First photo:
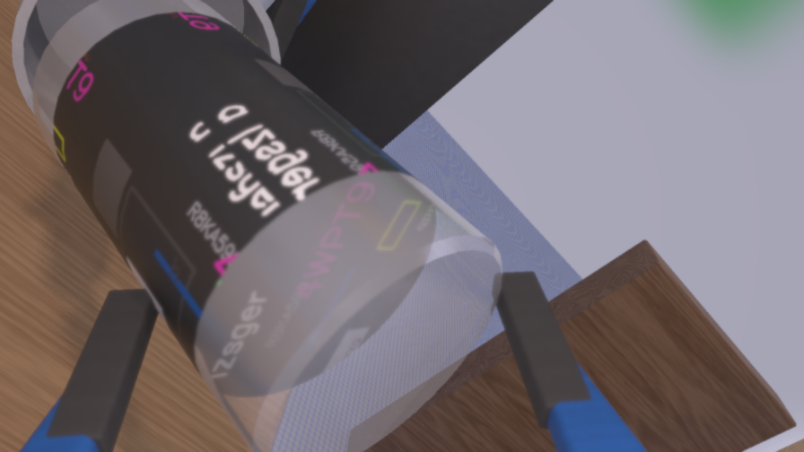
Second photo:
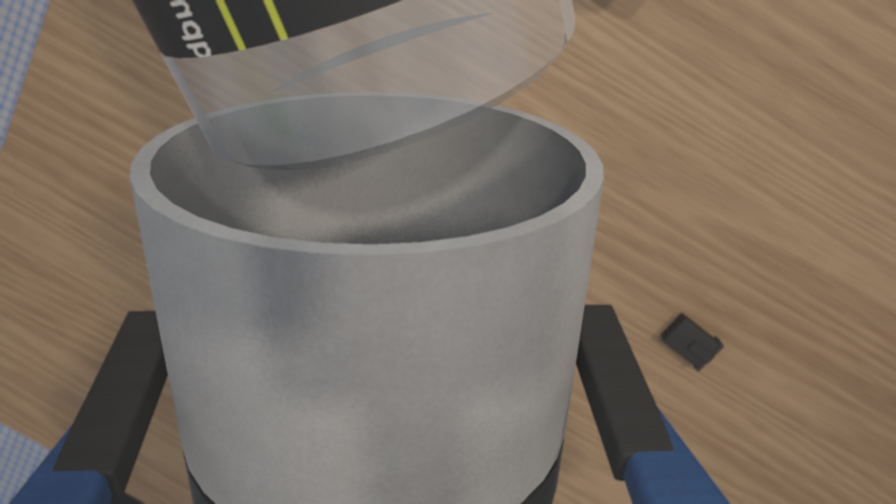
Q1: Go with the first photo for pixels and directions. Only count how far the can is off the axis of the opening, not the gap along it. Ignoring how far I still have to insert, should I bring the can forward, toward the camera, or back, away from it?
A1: I should bring it forward.
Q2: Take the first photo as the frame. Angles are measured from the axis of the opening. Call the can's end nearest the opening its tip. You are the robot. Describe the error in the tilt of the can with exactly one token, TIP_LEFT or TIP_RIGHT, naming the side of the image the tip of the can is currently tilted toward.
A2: TIP_LEFT
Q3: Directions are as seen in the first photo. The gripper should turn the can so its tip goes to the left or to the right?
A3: So the tip goes to the right.
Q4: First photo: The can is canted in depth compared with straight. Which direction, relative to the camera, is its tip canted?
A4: Toward the camera
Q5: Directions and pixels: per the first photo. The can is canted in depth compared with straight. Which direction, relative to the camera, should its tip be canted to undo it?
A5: Away from the camera
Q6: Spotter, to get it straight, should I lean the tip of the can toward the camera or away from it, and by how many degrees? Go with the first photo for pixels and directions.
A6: Away from the camera, 6°
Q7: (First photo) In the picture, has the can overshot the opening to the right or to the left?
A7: It has overshot to the left.
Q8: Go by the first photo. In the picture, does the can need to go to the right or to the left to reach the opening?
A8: It needs to go to the right.
